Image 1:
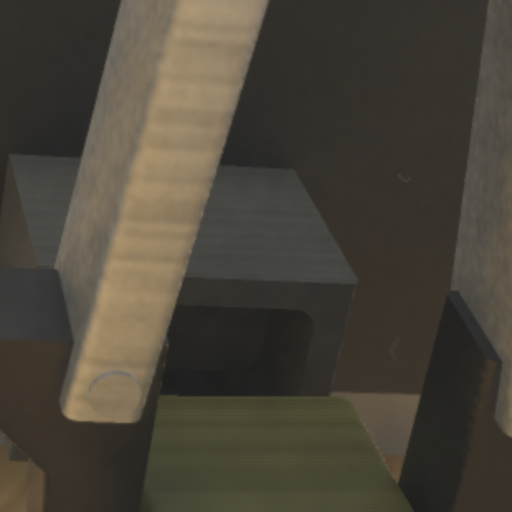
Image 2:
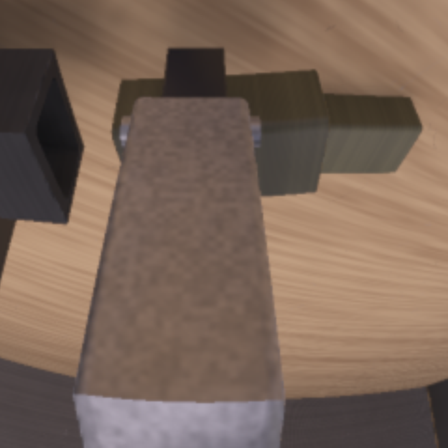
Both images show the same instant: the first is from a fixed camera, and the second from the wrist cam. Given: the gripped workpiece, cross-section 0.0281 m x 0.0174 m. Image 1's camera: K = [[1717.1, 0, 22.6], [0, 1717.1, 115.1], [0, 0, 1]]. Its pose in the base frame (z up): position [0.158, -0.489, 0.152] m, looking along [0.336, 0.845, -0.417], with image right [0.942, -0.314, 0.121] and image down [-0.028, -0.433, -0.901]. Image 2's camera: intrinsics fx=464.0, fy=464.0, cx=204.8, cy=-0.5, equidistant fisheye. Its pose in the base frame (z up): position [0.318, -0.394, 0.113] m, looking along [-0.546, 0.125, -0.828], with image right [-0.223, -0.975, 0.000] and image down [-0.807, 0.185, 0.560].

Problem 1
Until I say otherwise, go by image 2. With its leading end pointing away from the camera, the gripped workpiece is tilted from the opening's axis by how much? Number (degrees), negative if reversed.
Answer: 2
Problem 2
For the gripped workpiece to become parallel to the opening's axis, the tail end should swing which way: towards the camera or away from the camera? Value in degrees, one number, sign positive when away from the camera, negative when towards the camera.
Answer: 2
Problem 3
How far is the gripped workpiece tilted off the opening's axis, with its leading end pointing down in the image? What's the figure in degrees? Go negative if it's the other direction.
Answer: 1
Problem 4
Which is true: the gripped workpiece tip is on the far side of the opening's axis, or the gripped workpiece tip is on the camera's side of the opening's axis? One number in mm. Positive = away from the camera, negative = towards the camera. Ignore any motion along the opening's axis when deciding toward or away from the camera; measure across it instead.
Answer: -0.1
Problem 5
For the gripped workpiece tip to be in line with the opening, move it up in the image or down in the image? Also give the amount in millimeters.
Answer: down, 0.1 mm
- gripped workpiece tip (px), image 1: [216, 463]
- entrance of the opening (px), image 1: [182, 373]
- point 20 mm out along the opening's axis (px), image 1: [221, 481]
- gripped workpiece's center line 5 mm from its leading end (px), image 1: [228, 492]
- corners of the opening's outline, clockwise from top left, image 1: [69, 300], [317, 310], [288, 441], [48, 435]
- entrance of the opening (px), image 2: [60, 141]
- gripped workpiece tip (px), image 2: [127, 143]
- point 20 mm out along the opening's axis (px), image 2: [140, 143]
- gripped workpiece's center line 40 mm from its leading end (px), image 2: [298, 135]
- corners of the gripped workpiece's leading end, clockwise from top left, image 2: [121, 75], [141, 149], [134, 204], [110, 134]
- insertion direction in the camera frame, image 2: [-1.00, 0.02, 0.02]
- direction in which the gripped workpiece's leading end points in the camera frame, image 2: [-1.00, 0.06, 0.04]
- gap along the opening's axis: 16.9 mm
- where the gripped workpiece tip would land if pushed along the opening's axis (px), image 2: [60, 140]
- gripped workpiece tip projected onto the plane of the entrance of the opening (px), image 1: [183, 373]
